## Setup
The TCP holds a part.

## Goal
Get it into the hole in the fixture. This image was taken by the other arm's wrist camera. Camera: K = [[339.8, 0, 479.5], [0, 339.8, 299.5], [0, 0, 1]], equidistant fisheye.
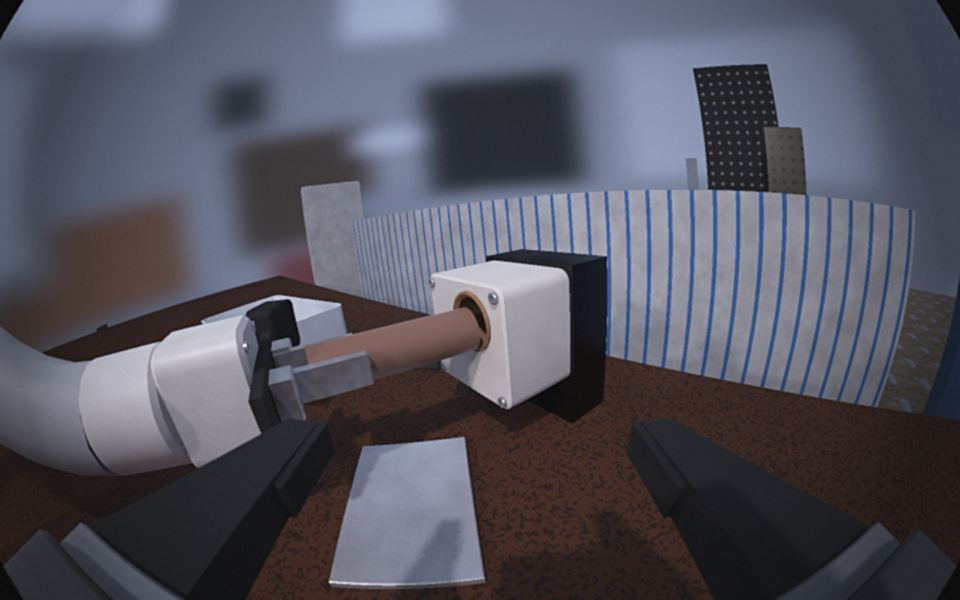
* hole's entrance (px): (469, 322)
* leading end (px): (468, 328)
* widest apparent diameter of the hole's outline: 50 px
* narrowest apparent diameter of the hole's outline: 25 px
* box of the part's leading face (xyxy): [457, 307, 480, 350]
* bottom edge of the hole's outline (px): (477, 345)
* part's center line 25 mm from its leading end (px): (426, 340)
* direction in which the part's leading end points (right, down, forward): [0.85, -0.20, 0.49]
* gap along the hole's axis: 1.0 mm
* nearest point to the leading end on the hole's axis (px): (467, 322)
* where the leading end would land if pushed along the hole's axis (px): (469, 328)

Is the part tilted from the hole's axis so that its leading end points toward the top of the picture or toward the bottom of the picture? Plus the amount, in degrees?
2 deg down

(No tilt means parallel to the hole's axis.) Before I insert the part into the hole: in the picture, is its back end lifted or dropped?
Lifted

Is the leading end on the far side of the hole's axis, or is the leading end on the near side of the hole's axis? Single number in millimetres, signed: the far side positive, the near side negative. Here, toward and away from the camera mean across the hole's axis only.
1.6

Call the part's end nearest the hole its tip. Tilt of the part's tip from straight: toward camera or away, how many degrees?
Toward, 3°

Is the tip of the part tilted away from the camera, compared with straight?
No
